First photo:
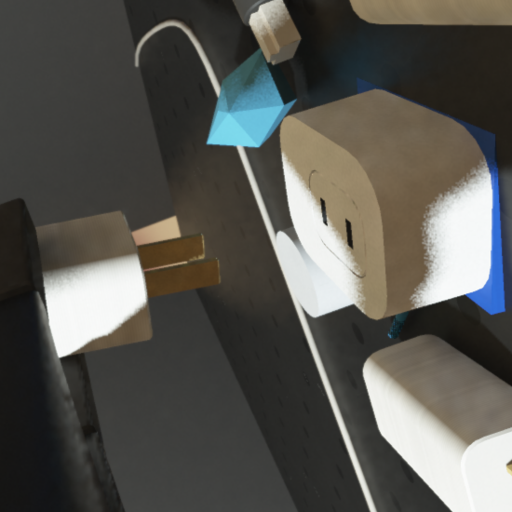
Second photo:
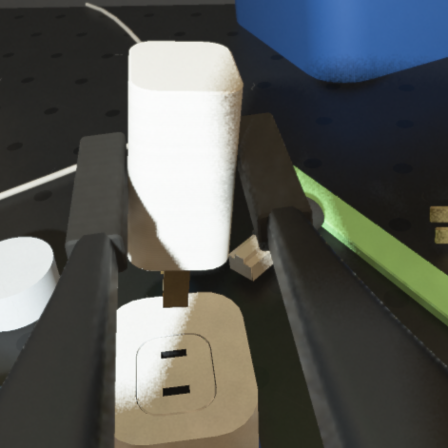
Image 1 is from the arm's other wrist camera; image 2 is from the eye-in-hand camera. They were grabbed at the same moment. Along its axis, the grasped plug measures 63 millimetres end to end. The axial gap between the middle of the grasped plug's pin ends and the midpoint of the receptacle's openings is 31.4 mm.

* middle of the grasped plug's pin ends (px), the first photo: [211, 257]
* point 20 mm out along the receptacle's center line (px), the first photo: [255, 246]

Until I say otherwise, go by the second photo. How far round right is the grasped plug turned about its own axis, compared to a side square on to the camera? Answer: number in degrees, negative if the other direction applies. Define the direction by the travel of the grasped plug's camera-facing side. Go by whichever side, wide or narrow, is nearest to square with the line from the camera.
5

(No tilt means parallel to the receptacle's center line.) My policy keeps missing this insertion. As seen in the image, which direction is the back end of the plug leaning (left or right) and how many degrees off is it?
Right, 6 degrees
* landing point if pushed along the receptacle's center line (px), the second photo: [181, 375]
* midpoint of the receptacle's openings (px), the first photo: [336, 222]

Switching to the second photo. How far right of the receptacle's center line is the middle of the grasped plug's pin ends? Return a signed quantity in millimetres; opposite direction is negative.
1.8

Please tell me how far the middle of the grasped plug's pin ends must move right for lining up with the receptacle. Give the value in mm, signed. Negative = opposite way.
-1.8
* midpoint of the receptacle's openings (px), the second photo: [174, 371]

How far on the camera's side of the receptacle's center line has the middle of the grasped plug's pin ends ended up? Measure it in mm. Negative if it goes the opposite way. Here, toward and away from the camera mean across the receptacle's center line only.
1.6

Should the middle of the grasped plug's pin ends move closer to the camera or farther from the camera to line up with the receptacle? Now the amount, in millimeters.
farther, 1.6 mm

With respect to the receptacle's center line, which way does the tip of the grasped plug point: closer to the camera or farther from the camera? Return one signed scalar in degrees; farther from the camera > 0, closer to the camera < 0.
-1
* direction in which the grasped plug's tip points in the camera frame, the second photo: [-0.06, 0.91, 0.40]
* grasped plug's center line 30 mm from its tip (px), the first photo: [87, 281]
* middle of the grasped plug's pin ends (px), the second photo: [173, 289]
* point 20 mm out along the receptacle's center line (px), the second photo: [169, 318]
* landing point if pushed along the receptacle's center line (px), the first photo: [338, 218]
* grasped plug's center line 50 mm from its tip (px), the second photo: [181, 116]

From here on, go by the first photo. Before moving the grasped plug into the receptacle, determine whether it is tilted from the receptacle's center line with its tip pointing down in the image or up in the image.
down

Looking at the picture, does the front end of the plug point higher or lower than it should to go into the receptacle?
lower

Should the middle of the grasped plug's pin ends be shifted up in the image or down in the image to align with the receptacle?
down

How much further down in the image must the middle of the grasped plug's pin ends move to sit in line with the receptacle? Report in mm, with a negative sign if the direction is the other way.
0.7

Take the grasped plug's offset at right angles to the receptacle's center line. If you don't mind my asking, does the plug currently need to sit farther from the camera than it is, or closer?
farther
